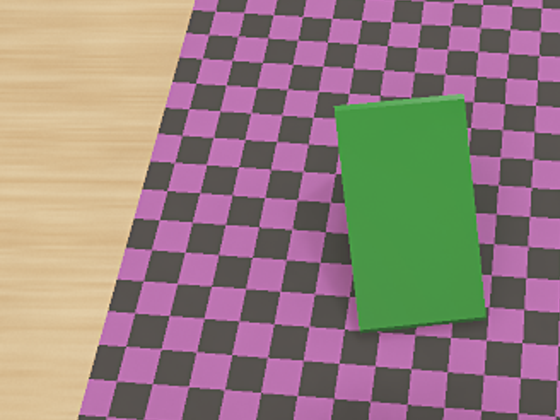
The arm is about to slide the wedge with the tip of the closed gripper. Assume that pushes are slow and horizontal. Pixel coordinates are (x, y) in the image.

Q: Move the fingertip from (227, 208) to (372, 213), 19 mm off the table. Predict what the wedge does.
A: It slides, and turns counterclockwise by about 20° (seen from above).
